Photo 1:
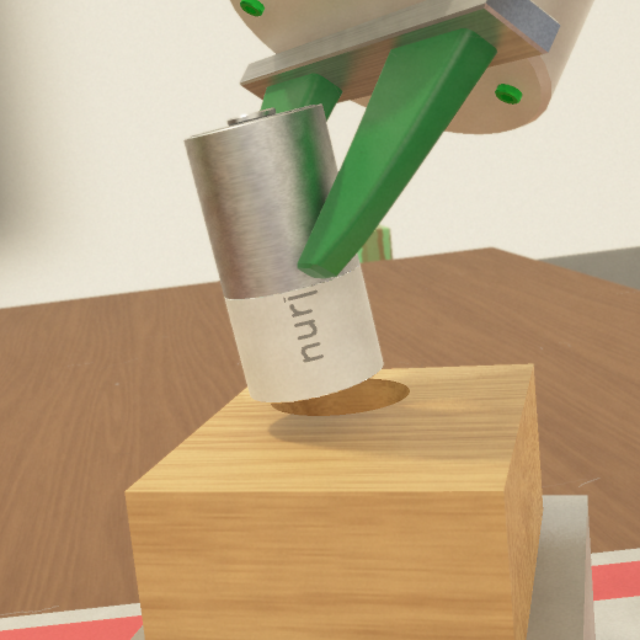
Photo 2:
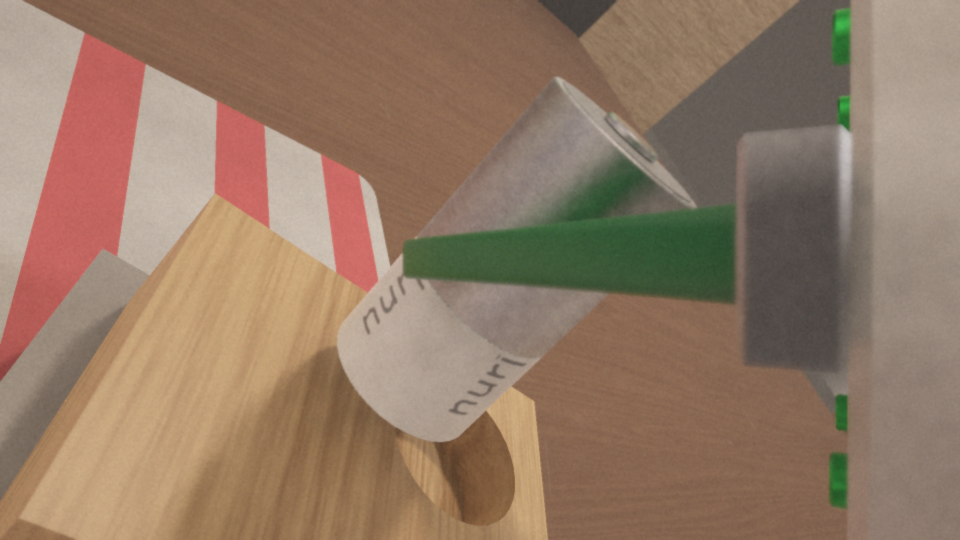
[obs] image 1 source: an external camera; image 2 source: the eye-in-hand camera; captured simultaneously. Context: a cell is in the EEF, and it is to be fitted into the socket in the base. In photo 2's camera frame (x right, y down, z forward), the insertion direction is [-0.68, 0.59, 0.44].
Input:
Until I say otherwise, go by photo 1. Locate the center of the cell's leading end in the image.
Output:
(316,380)

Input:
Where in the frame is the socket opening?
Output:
(340,396)

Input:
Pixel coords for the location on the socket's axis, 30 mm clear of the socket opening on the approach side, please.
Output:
(325,253)

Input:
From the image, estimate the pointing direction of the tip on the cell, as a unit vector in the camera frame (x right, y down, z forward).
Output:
[0.24, 0.95, 0.18]

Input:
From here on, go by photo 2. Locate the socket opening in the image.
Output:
(458,446)

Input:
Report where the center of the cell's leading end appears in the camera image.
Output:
(404,374)

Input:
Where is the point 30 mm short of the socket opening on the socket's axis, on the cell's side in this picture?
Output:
(583,358)

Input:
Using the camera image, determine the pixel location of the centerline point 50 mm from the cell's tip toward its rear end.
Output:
(627,140)

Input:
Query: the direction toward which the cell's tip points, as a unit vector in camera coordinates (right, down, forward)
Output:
[-0.64, 0.68, 0.35]

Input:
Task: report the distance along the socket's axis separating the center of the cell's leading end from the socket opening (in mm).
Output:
8.4 mm

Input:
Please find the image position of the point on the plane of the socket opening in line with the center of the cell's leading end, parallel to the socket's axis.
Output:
(372,400)

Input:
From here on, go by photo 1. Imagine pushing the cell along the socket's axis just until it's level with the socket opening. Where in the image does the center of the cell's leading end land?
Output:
(321,422)

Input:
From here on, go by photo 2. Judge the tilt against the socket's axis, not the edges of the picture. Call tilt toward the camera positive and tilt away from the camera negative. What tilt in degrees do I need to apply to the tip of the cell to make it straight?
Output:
-4°

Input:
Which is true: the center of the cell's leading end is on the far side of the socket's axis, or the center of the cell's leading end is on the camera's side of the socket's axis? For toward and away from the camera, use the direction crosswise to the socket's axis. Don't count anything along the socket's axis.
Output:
camera's side

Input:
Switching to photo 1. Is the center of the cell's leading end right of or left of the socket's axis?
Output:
left
